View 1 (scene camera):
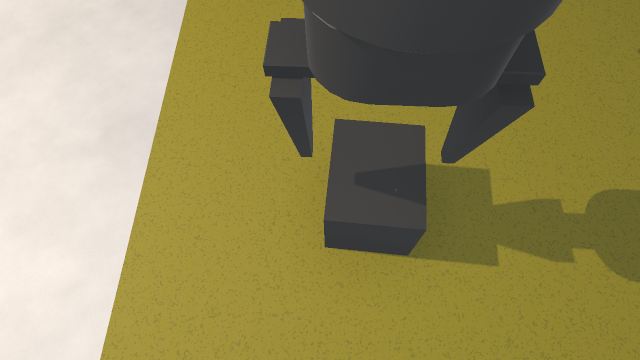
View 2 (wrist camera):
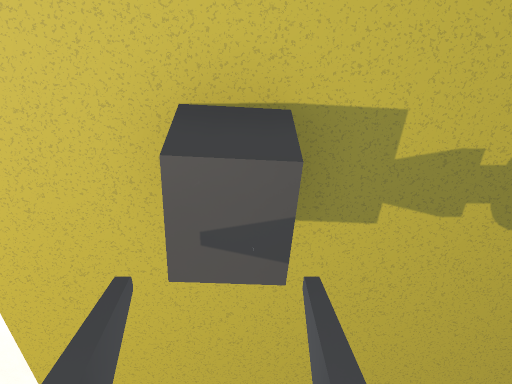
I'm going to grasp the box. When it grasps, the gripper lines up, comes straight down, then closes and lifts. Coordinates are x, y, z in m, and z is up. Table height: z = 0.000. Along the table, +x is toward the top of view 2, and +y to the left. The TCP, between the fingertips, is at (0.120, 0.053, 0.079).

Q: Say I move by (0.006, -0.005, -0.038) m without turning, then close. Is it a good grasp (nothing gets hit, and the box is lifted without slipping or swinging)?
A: Yes.
